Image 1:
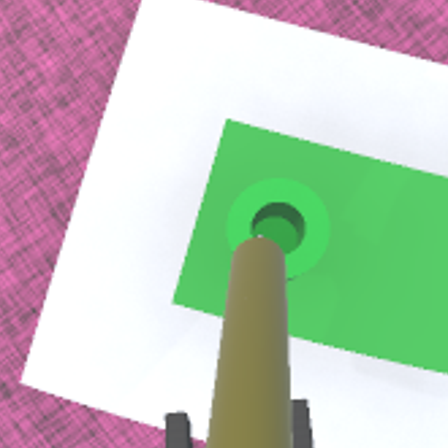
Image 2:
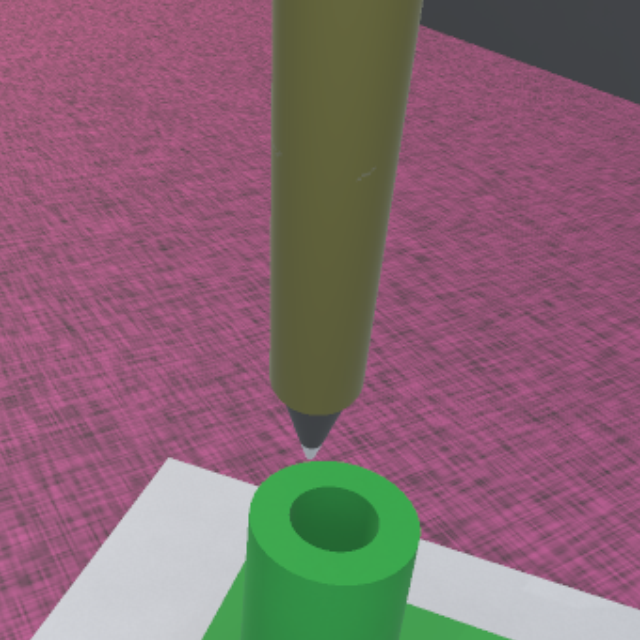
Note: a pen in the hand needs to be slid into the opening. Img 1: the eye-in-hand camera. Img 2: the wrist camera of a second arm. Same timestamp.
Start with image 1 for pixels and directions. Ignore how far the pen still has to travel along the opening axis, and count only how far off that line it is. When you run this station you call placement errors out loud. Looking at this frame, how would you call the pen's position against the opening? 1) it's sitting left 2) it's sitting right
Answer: 1
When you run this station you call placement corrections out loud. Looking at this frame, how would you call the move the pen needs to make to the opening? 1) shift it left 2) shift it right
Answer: 2
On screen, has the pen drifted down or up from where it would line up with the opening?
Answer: Down
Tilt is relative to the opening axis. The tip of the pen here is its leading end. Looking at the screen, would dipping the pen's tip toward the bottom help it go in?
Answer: Yes
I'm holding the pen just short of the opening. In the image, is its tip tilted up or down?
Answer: Up
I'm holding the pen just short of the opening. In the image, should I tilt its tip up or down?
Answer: Down
